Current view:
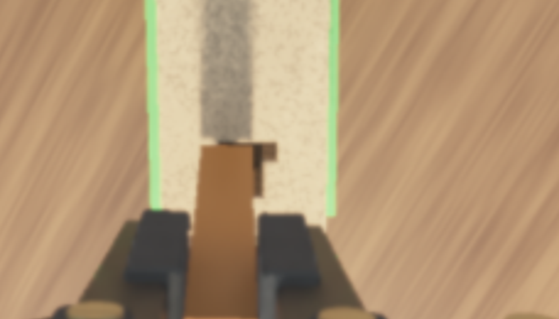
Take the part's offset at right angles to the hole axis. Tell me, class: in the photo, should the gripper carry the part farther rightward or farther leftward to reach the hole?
It should carry it farther rightward.
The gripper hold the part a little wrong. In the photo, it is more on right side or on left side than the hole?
Left side
